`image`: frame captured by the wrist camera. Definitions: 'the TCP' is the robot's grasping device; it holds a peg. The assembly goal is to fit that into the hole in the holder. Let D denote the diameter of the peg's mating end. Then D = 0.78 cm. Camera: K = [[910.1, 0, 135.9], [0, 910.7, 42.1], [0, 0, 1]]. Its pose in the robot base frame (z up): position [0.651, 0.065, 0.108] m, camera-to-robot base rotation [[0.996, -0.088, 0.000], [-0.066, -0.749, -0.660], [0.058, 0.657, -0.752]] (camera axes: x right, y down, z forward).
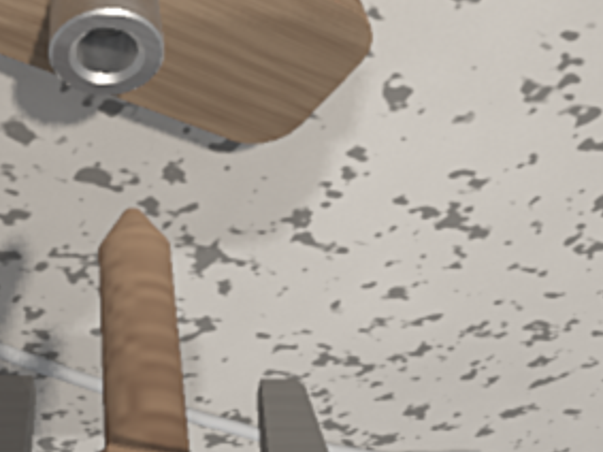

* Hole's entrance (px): [107, 55]
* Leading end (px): [132, 212]
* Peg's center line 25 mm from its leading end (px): [146, 438]
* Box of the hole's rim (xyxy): [75, 32, 138, 78]
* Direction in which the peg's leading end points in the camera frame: [-0.06, -0.70, 0.71]
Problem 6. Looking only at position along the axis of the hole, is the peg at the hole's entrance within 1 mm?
No
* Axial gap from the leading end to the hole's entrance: 26.0 mm
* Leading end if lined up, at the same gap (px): [115, 211]
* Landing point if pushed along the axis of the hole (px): [121, 57]
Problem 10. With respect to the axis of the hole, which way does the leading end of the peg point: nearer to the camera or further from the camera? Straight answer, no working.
Nearer
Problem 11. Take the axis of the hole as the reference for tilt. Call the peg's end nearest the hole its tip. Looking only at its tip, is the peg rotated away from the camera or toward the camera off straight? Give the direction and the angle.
Toward the camera, 3°
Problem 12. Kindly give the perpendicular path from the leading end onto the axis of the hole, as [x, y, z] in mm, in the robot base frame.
[-1.9, 0.5, 0.0]
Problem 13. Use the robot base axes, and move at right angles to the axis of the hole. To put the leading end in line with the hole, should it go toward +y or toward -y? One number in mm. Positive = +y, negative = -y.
+0.5
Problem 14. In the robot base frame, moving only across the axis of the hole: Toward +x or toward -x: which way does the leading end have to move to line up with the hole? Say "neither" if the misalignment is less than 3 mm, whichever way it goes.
neither
